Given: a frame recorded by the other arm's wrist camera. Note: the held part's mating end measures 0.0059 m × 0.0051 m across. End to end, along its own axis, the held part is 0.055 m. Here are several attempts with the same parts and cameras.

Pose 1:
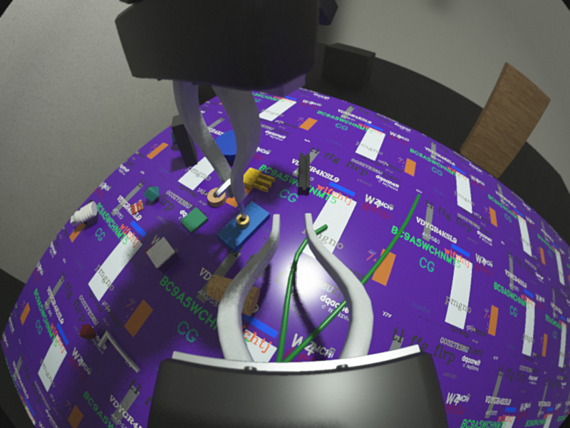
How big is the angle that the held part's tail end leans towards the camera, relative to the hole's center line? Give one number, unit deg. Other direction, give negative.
0
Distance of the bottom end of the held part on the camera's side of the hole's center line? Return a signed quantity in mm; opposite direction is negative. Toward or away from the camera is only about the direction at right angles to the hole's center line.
-1.5

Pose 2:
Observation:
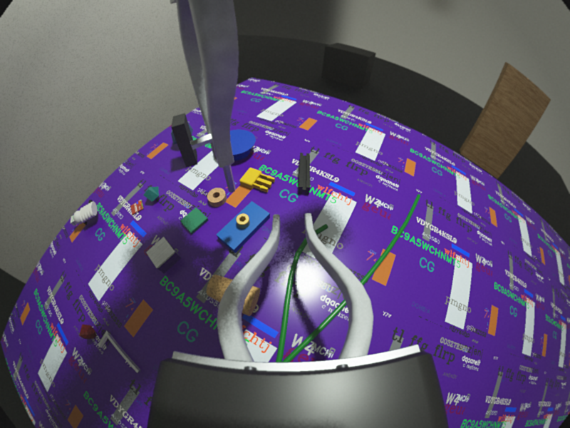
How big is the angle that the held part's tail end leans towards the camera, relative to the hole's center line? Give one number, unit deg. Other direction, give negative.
+1
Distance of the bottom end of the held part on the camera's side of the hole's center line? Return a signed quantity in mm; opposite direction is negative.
+3.2

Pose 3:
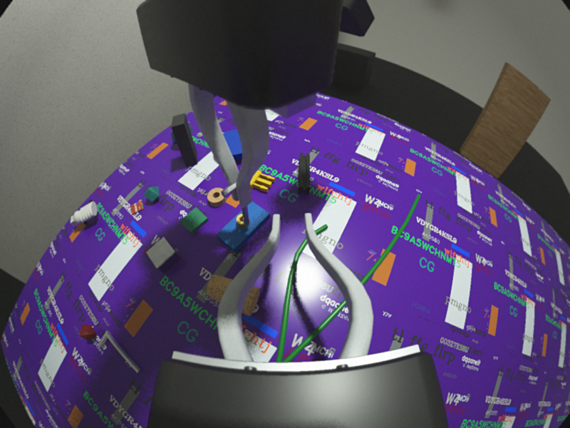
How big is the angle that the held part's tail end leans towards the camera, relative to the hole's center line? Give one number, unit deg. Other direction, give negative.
-4
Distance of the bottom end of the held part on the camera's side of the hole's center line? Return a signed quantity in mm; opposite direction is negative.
+5.7

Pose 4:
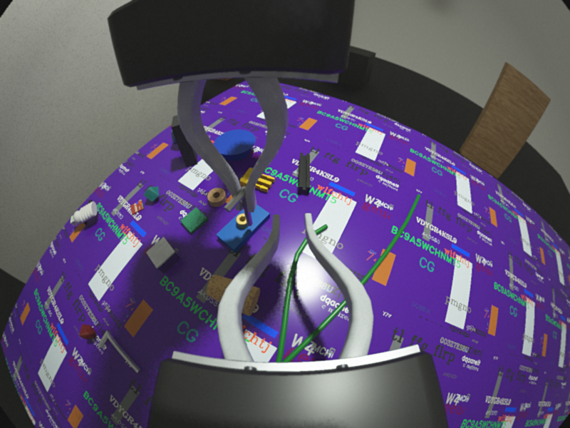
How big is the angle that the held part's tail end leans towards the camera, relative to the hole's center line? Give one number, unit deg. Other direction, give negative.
+6
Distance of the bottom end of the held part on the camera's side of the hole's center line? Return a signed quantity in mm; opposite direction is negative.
+8.4

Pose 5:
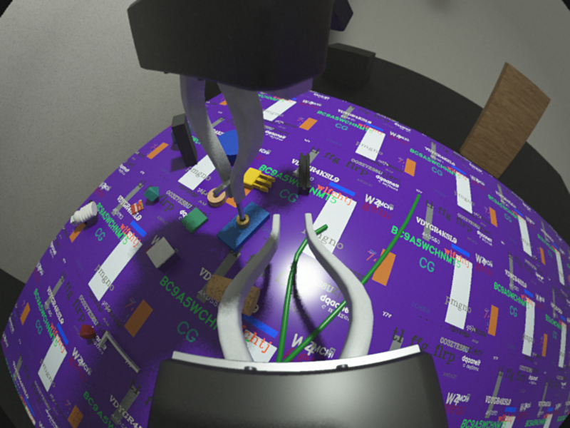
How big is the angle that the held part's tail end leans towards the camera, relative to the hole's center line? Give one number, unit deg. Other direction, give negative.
0
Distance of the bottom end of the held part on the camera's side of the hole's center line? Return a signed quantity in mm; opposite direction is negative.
0.0

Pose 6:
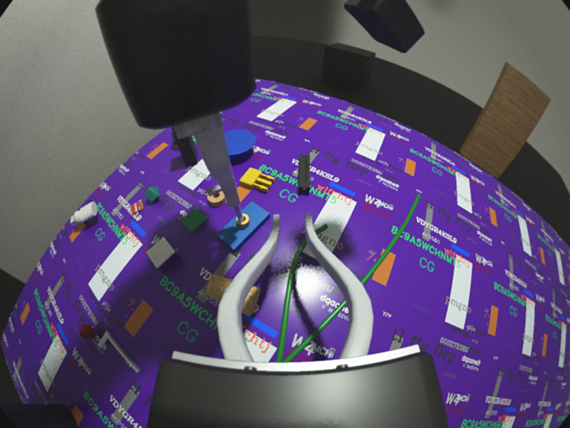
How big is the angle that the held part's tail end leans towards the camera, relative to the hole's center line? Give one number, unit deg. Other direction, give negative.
0
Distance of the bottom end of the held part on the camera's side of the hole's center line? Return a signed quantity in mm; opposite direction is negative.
+0.8

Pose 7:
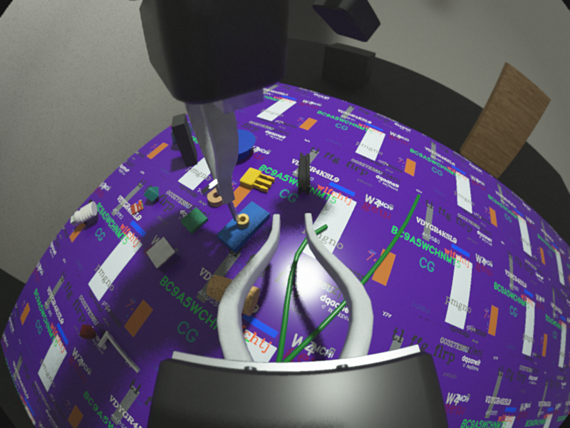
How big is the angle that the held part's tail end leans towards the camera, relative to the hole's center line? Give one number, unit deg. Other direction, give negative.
-5

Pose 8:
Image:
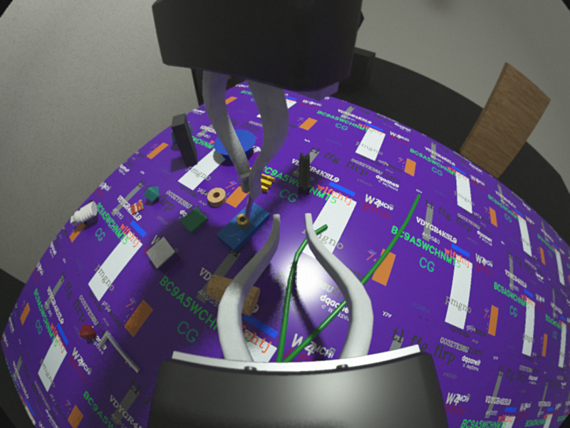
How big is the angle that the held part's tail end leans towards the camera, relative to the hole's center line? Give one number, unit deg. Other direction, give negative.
-7
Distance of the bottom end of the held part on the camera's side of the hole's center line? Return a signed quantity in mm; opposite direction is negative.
-0.1
